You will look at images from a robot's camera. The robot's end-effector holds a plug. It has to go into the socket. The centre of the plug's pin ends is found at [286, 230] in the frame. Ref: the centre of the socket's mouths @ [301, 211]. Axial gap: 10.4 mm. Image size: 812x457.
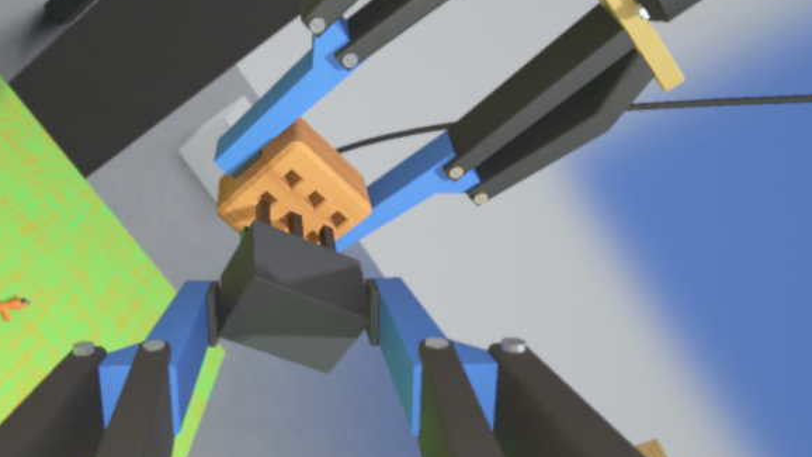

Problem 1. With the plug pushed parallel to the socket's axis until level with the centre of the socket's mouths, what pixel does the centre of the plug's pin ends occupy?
[285, 213]
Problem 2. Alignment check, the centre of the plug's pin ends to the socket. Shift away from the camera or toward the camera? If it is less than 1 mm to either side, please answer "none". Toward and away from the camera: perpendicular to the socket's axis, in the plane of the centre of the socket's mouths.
none
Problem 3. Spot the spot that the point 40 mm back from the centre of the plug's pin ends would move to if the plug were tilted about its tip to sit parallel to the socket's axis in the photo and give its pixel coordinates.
[292, 309]
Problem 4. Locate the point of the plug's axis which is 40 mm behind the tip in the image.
[292, 309]
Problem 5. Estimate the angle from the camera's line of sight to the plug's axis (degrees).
36°
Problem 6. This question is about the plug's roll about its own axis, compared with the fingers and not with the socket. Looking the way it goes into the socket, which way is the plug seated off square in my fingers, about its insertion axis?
Clockwise
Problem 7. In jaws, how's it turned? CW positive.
+29°
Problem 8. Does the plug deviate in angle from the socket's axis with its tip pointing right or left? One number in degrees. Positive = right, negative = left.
0
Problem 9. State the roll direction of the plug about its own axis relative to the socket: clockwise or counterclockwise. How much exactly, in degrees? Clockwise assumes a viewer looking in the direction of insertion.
Counterclockwise, 19°
